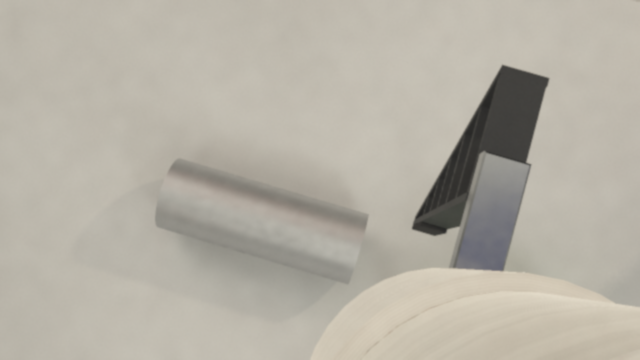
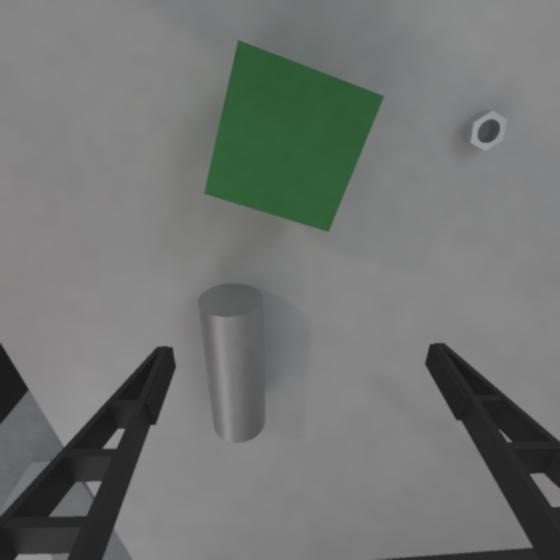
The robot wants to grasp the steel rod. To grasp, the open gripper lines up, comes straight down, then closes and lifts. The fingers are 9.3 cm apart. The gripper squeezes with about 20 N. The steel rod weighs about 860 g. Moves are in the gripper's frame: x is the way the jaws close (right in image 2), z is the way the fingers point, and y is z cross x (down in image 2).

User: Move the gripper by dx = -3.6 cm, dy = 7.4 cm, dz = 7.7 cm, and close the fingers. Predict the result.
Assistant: It's held firmly, and lifts cleanly.

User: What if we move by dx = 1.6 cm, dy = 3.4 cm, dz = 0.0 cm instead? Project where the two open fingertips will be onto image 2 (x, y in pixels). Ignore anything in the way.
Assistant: [224, 420] and [448, 416]

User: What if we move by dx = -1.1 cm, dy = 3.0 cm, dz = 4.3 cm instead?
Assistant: [182, 345] and [362, 343]

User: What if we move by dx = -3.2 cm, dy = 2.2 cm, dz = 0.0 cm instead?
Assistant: [101, 402] and [336, 398]
